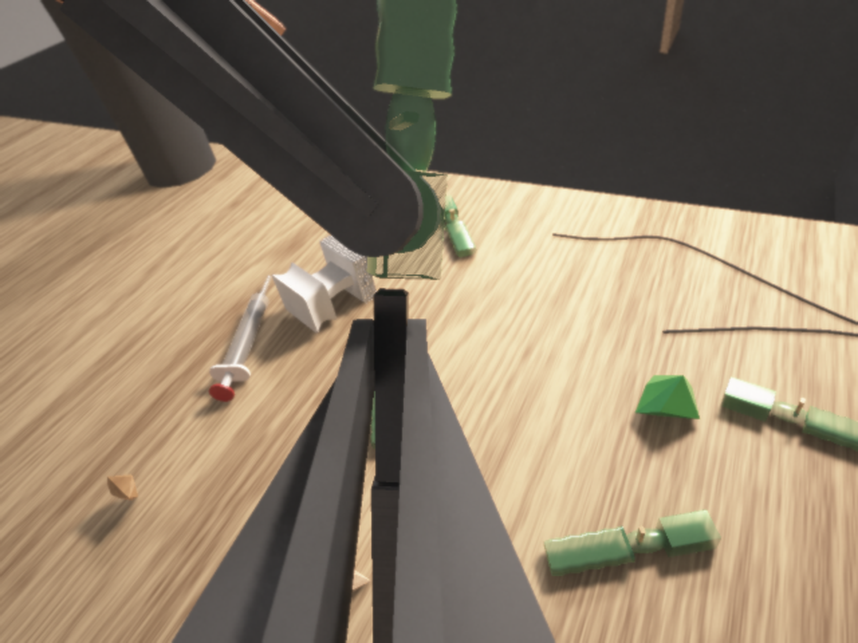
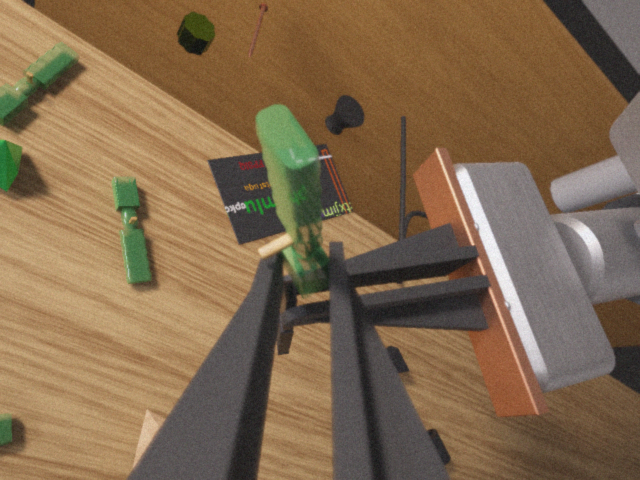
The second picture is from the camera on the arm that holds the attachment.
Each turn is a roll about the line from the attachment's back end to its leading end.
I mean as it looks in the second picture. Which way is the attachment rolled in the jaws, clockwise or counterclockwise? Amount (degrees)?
Counterclockwise, 30°

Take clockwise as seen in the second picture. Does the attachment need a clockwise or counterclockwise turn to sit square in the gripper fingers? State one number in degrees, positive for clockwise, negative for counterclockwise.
30

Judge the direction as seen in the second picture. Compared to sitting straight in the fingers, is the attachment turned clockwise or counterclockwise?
Counterclockwise

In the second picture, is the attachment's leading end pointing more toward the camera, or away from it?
Away
